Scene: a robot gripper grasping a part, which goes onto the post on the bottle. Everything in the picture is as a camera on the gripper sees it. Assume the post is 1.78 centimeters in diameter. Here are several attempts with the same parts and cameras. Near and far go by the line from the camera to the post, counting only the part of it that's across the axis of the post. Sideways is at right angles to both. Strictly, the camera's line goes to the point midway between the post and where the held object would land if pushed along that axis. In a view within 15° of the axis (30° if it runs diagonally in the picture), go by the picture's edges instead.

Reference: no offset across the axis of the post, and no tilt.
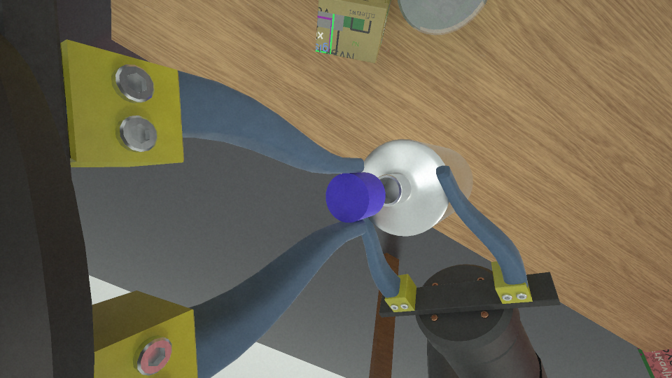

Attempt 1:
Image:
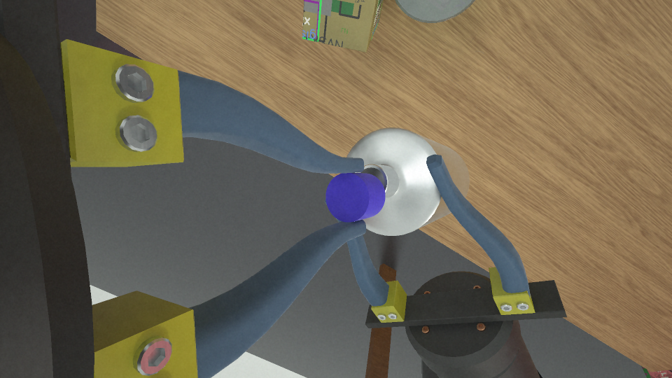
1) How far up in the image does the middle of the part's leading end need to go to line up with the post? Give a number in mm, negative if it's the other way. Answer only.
6.2
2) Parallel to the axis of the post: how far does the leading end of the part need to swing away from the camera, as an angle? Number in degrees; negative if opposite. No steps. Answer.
0
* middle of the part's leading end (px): [364, 195]
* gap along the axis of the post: 5.1 mm

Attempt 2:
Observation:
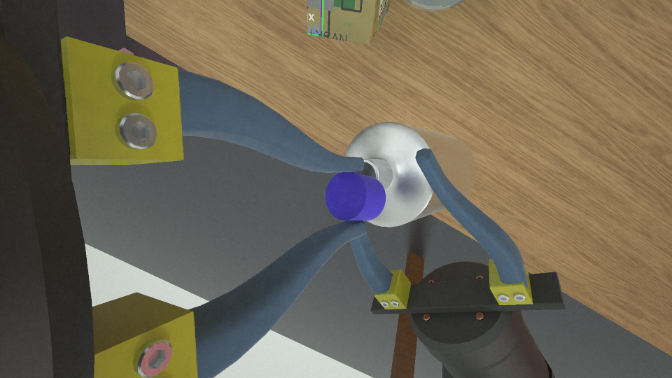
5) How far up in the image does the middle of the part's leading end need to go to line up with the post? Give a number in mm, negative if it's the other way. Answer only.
11.0
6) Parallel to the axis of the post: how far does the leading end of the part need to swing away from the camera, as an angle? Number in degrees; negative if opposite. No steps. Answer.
-2
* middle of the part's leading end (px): [365, 198]
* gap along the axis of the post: 9.1 mm

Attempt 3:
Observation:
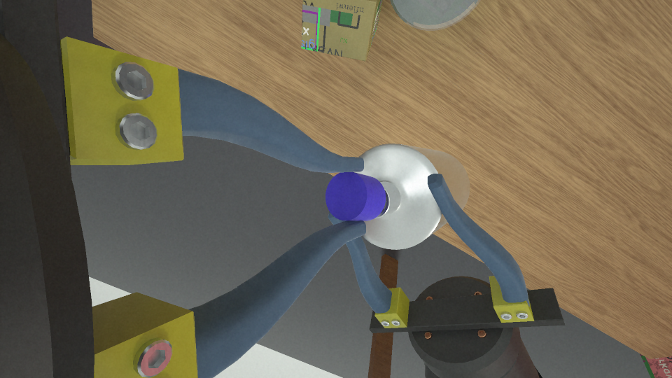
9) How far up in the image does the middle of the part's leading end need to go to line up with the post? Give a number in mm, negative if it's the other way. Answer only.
-2.0
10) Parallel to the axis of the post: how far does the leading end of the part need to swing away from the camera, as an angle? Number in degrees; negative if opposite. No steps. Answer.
2
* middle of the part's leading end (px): [365, 198]
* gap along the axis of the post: 8.3 mm

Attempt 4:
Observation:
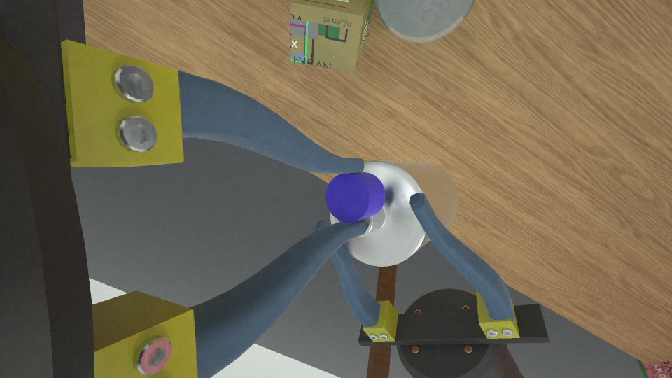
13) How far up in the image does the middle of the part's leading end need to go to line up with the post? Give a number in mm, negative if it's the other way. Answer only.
-10.8
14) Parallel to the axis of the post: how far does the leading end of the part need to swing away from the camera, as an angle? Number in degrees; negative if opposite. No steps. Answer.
0
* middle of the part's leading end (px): [364, 194]
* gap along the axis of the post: 2.9 mm

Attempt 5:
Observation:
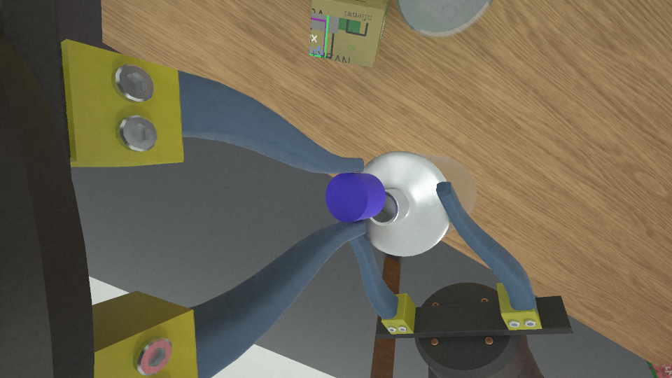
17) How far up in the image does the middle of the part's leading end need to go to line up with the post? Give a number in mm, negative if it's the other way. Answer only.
-7.7
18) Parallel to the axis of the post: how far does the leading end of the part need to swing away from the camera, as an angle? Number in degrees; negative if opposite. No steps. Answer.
1
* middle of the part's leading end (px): [365, 195]
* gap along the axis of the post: 11.3 mm

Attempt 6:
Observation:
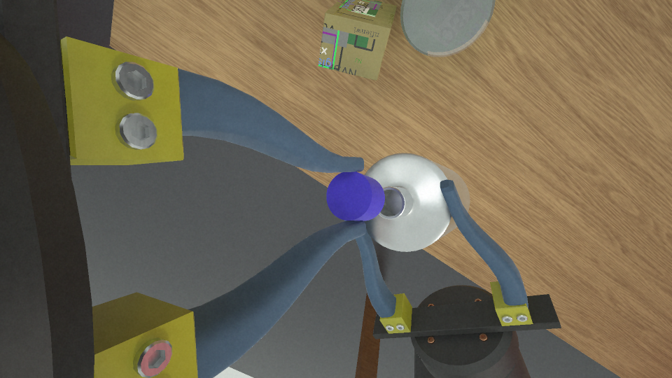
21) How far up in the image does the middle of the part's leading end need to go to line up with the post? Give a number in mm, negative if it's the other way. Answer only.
-2.9
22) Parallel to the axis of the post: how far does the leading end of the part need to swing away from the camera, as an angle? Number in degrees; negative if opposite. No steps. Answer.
-3
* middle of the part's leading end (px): [363, 198]
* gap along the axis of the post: 24.5 mm

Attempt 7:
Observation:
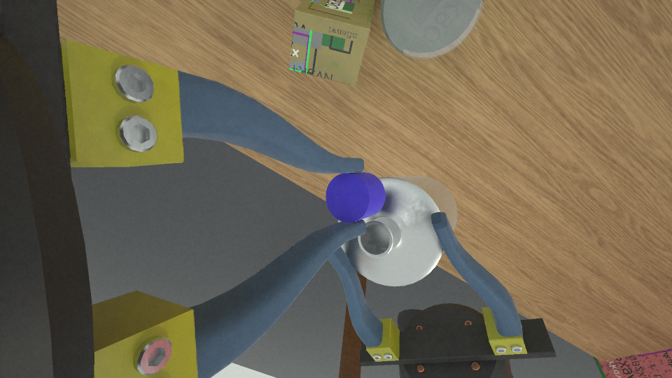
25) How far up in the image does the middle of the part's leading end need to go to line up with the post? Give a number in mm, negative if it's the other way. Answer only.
-21.5
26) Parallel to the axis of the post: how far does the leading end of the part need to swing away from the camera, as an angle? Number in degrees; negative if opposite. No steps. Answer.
6
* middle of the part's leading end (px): [364, 194]
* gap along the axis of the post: 1.3 mm
